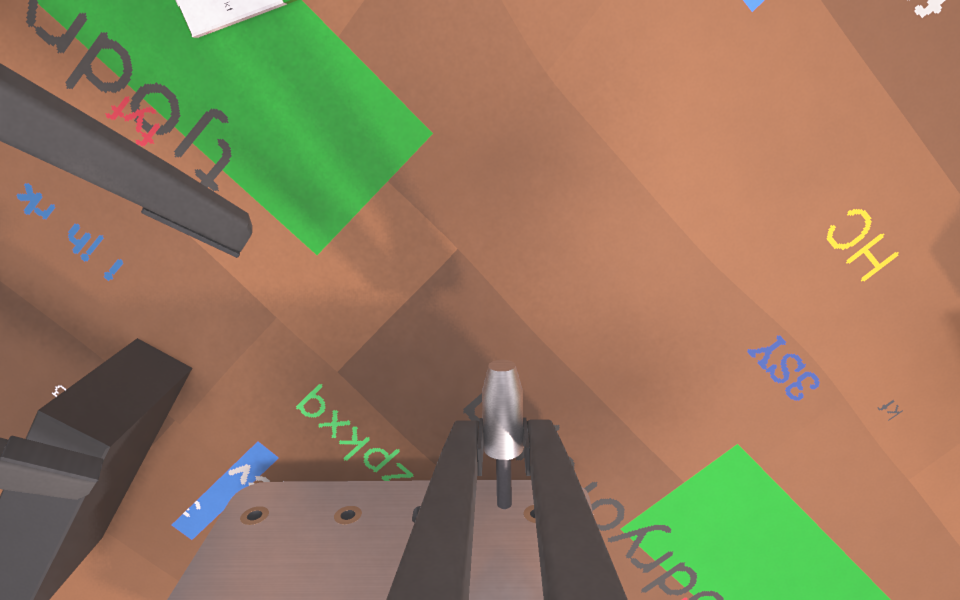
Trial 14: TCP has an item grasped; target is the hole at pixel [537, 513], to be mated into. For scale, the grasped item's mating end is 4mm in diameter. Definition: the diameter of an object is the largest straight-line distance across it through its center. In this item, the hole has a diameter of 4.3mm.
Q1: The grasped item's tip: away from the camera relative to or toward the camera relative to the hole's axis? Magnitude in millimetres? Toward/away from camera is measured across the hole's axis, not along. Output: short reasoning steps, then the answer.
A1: Leading end at (504, 505), hole at (537, 513)
Gap along the axis ≈ 8.9 mm
Pushed straight in, it lands at (504, 532)
Its miss has a component of 19.6 px toward the camera
Scale that way ≈ 2.47 px/mm
Offset = 19.6 / 2.47 = 7.9 mm
=> toward, 7.9 mm

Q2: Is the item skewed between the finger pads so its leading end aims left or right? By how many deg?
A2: 0 degrees

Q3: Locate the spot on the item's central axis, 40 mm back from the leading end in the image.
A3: (502, 370)

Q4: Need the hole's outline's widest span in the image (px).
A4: 15 px

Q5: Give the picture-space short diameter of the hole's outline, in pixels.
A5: 10 px

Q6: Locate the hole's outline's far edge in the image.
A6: (537, 508)

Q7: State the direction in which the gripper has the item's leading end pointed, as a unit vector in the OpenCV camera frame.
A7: [0.03, 0.94, 0.34]

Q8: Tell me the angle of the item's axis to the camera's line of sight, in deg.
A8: 51 degrees

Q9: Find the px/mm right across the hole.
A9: 3.6

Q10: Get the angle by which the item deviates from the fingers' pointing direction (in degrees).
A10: 80 degrees

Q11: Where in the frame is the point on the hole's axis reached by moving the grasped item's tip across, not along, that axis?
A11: (537, 487)

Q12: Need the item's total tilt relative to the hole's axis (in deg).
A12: 0 degrees
